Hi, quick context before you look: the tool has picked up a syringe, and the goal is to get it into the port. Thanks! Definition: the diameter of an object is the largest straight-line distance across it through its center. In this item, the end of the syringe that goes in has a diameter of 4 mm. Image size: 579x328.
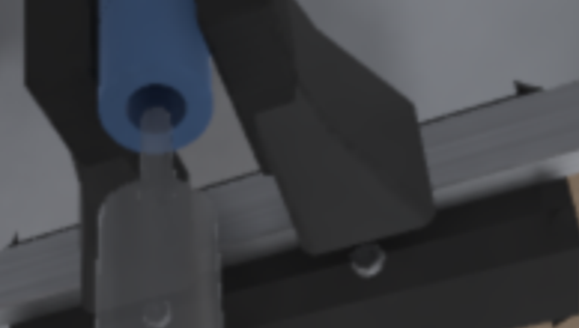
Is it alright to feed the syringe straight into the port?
Yes. It's lined up and straight, so push it straight in.
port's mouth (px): (156,109)
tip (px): (156,118)
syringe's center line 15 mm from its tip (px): (157,217)
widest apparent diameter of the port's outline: 62 px
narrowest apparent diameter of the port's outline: 50 px
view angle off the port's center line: 41°
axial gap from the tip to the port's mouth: 1 mm
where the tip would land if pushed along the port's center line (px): (156,109)
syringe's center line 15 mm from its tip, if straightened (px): (158,217)
